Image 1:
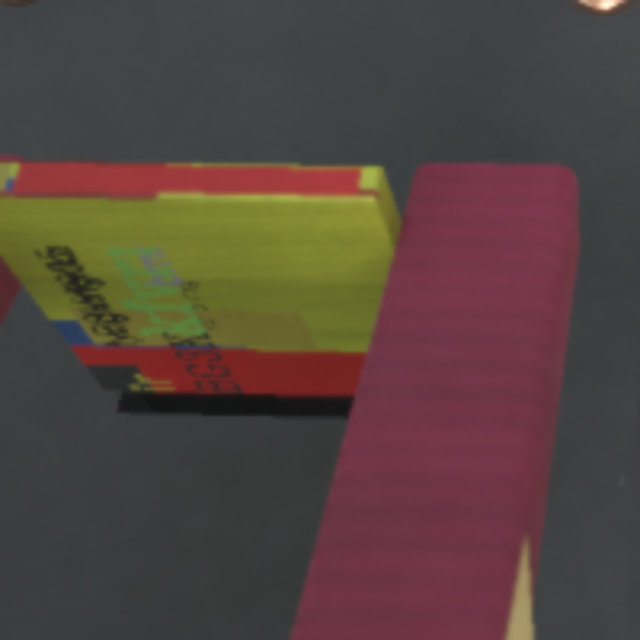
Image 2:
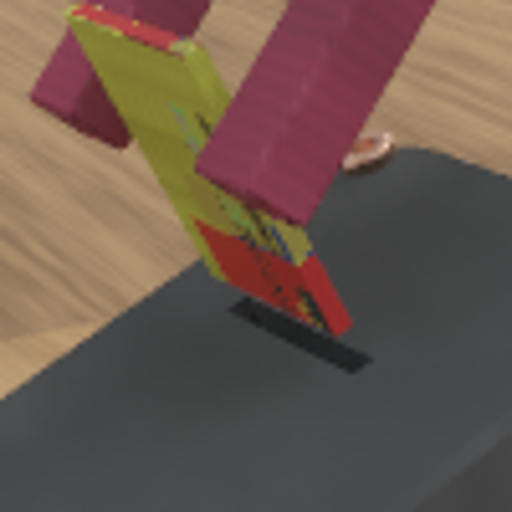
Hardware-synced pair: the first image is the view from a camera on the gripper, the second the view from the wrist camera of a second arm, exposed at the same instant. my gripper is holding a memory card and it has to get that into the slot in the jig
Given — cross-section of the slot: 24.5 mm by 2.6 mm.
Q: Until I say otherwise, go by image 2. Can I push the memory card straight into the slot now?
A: Yes. It's lined up and straight, so push it straight in.
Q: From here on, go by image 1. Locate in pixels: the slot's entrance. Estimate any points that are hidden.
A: (289, 397)
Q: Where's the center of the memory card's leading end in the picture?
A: (278, 379)
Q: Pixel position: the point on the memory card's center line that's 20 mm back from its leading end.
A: (215, 264)
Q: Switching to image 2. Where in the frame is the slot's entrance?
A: (297, 333)
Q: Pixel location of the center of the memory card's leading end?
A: (280, 299)
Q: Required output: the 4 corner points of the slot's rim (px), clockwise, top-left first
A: (226, 310), (246, 295), (374, 359), (352, 375)
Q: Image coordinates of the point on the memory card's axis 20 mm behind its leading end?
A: (188, 133)
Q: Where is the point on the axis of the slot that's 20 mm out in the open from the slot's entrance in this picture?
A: (212, 166)
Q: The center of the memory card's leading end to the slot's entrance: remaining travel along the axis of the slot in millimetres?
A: 4.2 mm
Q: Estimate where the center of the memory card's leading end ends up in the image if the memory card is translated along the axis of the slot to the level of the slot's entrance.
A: (297, 333)
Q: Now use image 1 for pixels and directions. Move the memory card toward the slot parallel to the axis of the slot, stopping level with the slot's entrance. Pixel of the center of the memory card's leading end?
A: (290, 398)
